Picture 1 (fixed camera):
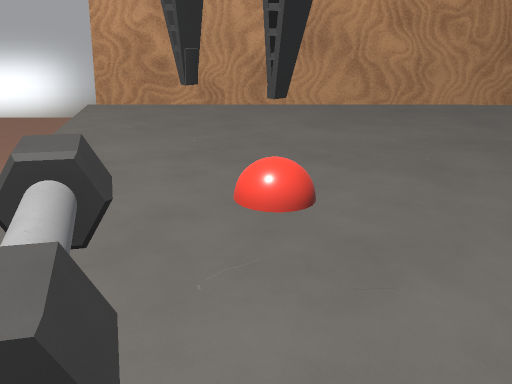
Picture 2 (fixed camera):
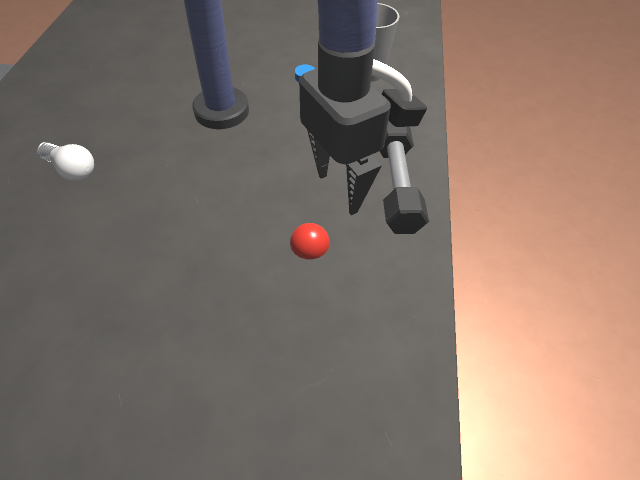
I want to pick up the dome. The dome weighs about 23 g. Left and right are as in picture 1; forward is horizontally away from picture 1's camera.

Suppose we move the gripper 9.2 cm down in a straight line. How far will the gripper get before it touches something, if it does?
About 7.2 cm
